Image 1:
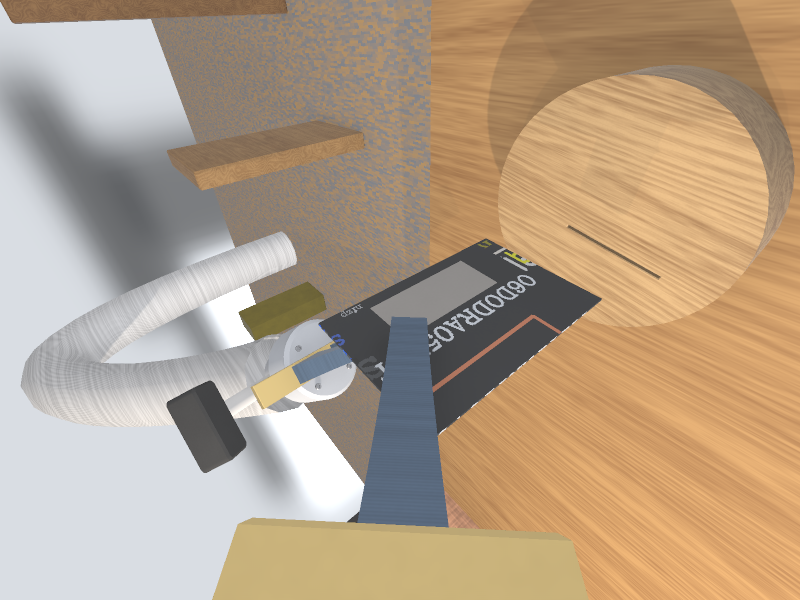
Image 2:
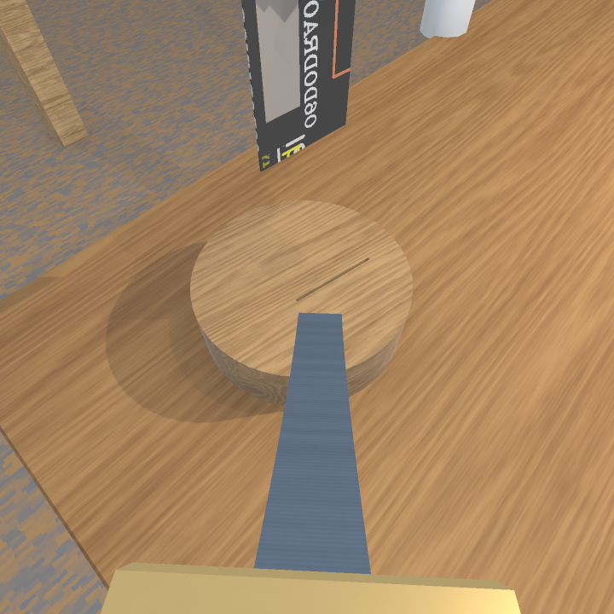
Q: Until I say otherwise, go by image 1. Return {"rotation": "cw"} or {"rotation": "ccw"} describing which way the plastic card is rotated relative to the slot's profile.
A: {"rotation": "ccw"}
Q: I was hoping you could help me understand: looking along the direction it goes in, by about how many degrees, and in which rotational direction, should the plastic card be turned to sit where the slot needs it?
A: 7° clockwise
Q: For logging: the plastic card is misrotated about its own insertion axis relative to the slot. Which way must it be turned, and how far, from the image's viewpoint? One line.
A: clockwise 7 degrees
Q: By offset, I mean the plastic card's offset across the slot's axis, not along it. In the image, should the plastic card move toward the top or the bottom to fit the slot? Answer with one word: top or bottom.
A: bottom
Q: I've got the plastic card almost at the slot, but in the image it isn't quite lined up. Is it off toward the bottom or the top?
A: top
